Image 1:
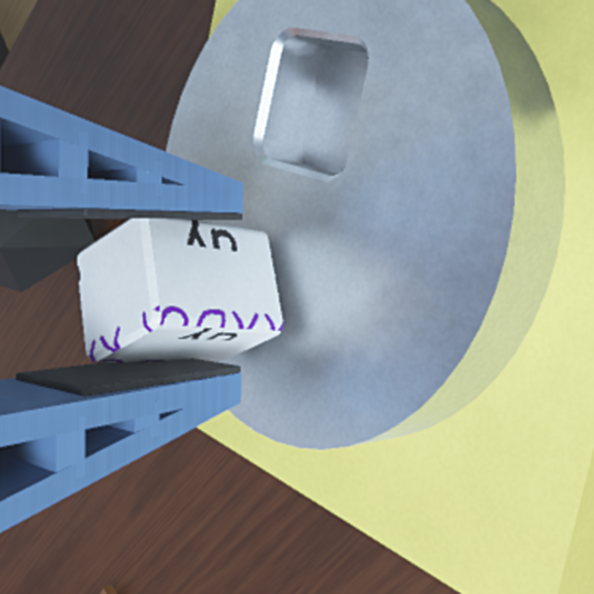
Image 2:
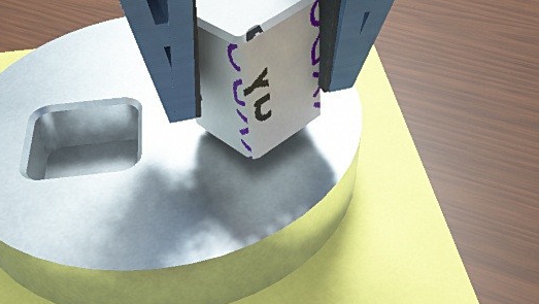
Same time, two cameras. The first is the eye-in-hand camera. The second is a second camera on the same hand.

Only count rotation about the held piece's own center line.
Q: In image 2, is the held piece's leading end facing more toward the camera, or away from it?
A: away
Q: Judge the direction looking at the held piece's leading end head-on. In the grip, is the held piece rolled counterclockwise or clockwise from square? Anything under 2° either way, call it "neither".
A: clockwise
